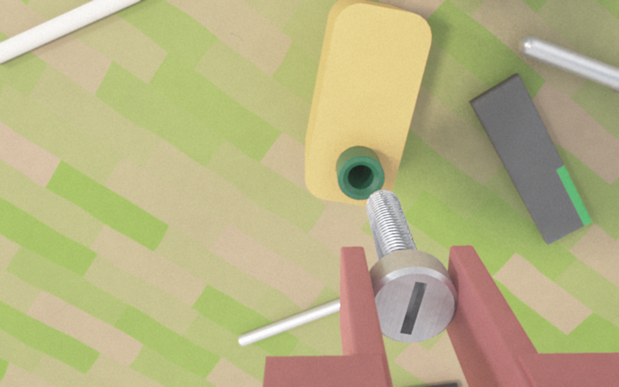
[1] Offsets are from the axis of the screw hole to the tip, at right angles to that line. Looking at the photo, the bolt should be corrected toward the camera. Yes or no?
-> No

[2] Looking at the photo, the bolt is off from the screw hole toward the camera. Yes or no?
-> Yes

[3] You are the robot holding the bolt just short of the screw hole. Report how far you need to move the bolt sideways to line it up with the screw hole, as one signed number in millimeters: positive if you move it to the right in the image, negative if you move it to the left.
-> -3.6 mm

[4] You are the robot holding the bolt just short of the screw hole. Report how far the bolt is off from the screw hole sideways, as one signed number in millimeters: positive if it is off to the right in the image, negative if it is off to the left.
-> +3.6 mm
